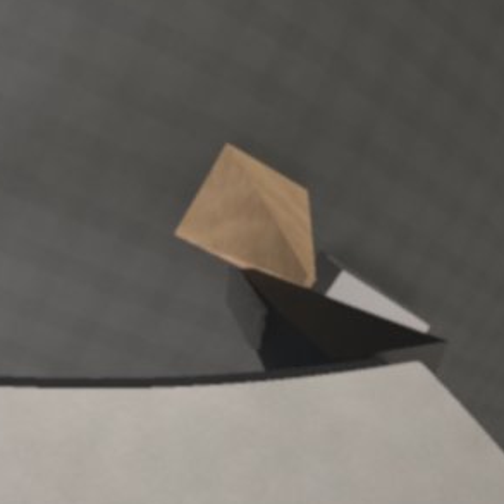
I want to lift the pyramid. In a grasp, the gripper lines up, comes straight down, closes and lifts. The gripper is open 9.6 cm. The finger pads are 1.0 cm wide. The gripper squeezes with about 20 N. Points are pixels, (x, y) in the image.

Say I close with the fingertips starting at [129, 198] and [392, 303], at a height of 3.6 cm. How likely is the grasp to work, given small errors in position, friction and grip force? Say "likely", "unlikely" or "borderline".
likely
